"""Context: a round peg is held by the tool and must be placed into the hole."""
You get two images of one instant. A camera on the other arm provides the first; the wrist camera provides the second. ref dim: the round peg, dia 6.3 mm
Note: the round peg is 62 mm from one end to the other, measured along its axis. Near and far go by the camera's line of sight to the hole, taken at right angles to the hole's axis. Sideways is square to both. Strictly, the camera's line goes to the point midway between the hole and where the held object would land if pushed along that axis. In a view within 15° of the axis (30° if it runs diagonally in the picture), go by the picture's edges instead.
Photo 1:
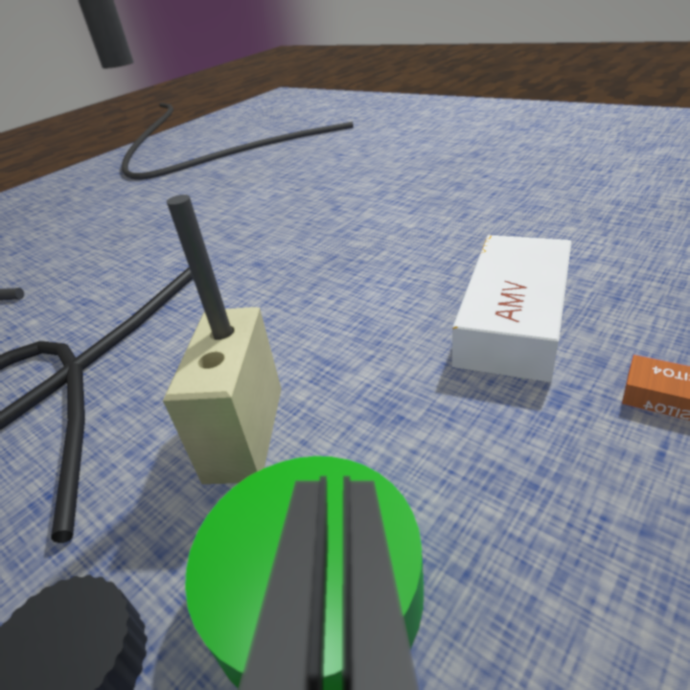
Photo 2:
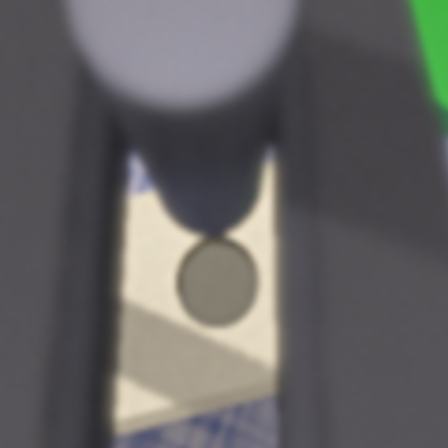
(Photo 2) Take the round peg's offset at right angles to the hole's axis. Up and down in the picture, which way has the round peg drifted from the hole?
Up
